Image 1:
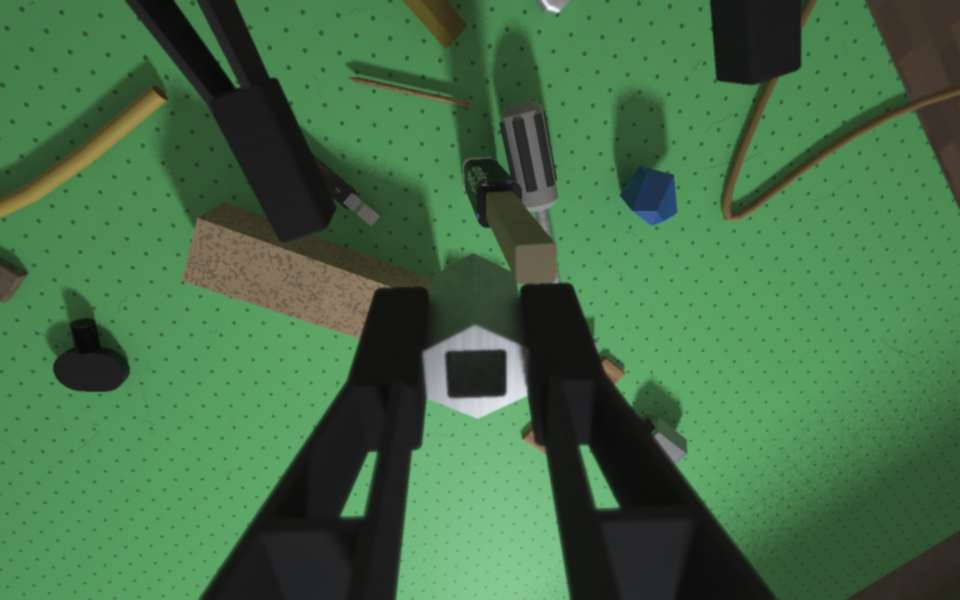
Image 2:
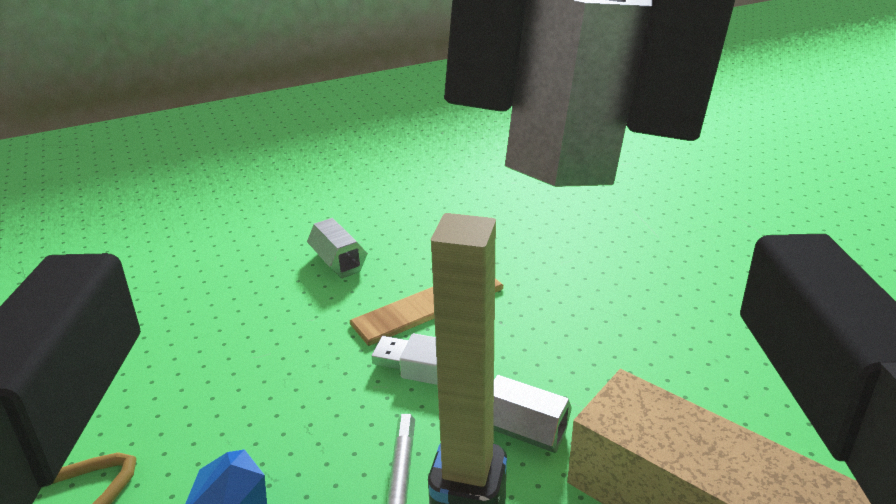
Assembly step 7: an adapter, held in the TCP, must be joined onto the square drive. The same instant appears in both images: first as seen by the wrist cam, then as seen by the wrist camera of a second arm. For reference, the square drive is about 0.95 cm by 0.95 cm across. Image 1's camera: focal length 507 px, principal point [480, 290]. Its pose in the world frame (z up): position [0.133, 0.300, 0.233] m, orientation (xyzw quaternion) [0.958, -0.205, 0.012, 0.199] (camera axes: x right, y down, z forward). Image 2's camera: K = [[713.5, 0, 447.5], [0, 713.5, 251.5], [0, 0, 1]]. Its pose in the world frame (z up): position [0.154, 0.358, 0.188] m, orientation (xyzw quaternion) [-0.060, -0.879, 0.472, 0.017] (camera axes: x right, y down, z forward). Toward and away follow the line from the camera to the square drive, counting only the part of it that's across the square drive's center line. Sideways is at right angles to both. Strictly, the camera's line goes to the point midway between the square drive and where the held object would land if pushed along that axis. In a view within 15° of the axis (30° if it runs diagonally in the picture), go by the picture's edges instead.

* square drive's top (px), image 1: [536, 264]
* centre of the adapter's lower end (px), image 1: [474, 294]
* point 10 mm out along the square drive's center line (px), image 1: [546, 279]
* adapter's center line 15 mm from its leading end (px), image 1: [475, 336]
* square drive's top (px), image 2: [463, 229]
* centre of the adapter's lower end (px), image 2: [561, 166]
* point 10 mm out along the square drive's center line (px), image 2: [463, 177]
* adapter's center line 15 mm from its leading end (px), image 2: [577, 70]
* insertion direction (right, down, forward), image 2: [0.03, 0.83, 0.55]
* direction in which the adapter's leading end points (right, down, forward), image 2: [-0.09, 0.88, 0.46]
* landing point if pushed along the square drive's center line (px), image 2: [556, 236]
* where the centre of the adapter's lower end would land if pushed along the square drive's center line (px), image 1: [468, 272]
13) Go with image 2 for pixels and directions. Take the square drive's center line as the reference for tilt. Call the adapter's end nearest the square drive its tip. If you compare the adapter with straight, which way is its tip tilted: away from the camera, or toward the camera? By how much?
Toward the camera, 6.6 degrees
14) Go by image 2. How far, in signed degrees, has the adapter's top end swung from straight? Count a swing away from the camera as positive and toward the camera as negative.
+6.6°
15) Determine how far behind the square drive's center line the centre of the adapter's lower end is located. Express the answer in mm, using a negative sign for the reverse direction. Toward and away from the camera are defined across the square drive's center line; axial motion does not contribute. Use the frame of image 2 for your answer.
-1.6
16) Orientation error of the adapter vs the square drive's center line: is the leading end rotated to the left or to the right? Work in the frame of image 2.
left
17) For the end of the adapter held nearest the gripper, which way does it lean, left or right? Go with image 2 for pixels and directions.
right
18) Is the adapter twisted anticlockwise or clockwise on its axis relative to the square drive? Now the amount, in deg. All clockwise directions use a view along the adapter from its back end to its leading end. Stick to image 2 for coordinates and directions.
0.0°
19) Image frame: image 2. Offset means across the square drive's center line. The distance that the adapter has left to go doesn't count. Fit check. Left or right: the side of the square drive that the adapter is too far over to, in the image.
Right
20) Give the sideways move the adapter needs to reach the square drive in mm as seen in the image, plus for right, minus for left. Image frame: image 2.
-15.7 mm
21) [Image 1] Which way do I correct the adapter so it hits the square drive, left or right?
right
